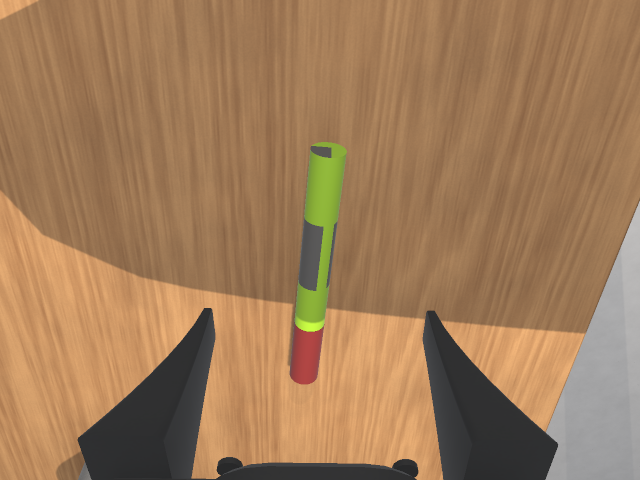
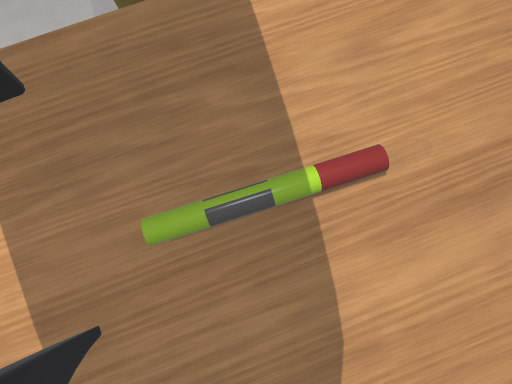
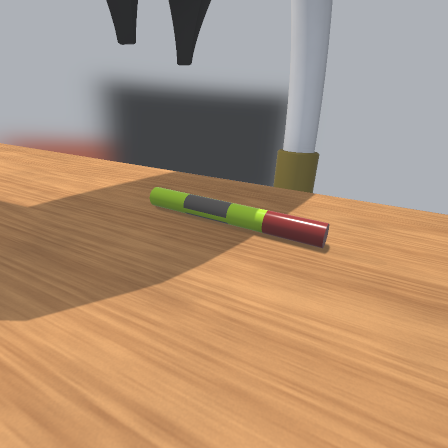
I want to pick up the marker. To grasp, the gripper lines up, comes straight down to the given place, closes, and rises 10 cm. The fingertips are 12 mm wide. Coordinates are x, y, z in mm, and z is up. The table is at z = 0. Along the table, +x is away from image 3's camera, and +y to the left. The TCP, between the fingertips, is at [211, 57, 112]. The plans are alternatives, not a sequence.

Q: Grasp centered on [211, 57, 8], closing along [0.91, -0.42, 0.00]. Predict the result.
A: It's held firmly, and lifts cleanly.

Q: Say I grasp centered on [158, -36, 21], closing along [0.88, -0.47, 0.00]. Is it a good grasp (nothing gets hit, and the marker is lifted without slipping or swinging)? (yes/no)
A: no

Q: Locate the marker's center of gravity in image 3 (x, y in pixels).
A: [228, 213]

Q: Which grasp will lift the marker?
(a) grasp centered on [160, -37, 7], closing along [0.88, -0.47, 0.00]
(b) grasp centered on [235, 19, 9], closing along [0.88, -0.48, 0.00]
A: (a)

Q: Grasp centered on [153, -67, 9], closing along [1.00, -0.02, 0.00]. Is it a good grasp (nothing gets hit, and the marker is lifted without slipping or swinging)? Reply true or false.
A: false

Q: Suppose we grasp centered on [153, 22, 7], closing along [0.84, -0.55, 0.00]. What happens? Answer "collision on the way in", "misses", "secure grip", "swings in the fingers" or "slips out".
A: collision on the way in

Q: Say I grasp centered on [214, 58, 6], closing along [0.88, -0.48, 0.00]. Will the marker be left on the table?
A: No

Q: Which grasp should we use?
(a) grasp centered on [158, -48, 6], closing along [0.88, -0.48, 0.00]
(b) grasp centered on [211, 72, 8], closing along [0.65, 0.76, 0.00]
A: (a)

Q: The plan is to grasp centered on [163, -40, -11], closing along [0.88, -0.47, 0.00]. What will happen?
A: A finger hits the table on the way in.
